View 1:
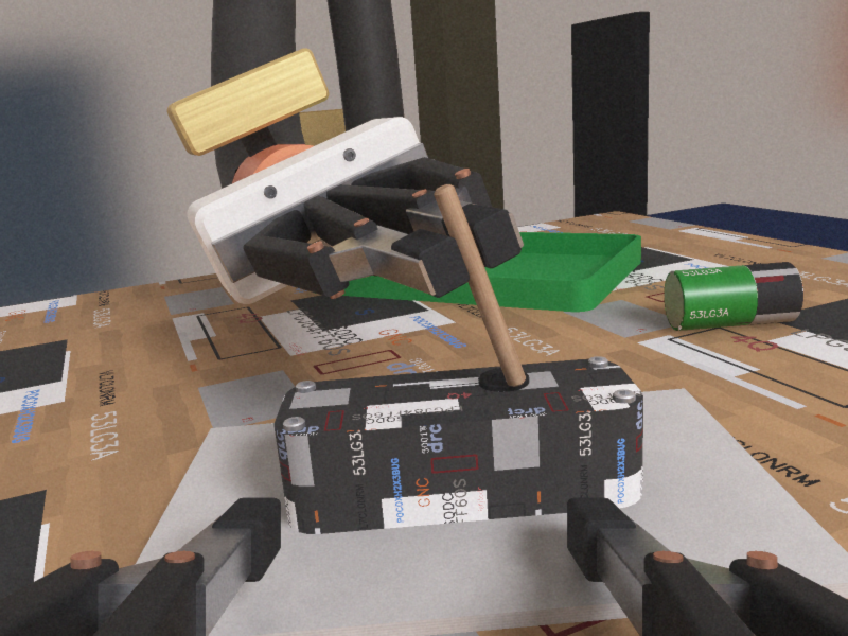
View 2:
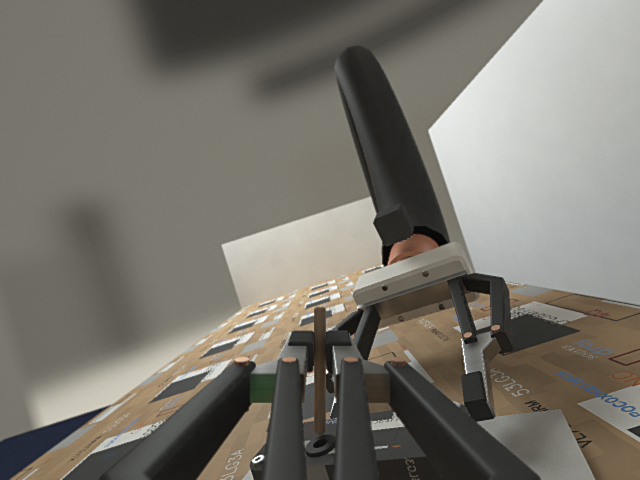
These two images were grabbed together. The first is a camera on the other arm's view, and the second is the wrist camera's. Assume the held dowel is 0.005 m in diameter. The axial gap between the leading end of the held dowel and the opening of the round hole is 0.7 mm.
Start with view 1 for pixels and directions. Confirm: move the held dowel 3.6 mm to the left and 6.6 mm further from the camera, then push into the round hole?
Not yet. Swing the held dowel's top 16.3° to the right and 7.6° further from the camera, pivoting on its tip. Then make that move, and slide it straight in.
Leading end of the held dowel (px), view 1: (517, 382)
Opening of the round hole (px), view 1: (503, 376)
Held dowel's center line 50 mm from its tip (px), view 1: (449, 206)
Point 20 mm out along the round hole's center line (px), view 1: (500, 304)
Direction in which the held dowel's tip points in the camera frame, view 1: [0.36, 0.86, 0.36]
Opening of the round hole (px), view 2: (320, 443)
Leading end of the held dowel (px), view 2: (319, 432)
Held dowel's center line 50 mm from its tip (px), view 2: (319, 318)
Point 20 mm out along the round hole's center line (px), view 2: (305, 397)
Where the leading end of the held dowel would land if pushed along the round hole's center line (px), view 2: (320, 434)
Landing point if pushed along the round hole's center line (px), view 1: (517, 385)

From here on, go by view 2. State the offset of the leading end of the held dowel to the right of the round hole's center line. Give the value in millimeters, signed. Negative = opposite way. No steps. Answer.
+1.3
